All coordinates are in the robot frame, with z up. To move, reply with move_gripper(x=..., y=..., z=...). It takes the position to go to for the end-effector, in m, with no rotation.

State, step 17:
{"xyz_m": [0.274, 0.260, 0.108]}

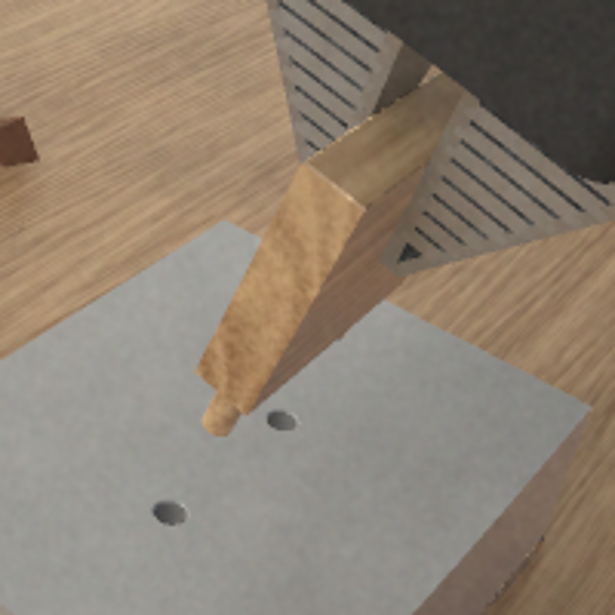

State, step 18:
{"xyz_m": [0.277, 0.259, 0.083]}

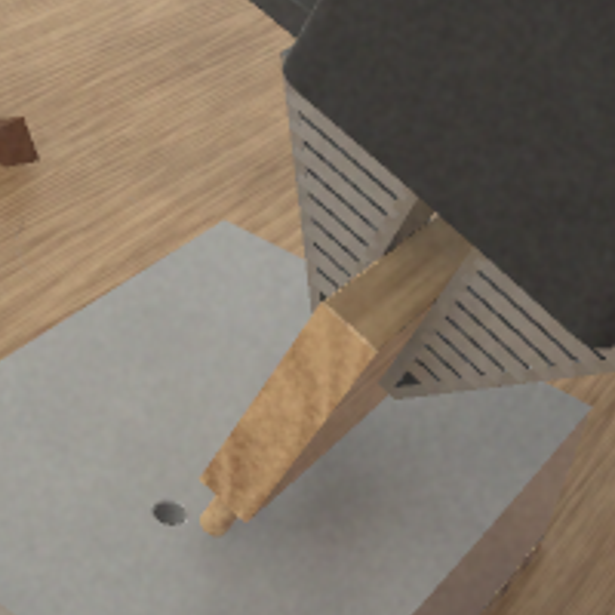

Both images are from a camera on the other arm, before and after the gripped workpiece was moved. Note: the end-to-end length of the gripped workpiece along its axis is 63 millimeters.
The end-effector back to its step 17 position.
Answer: move_gripper(x=0.274, y=0.260, z=0.108)
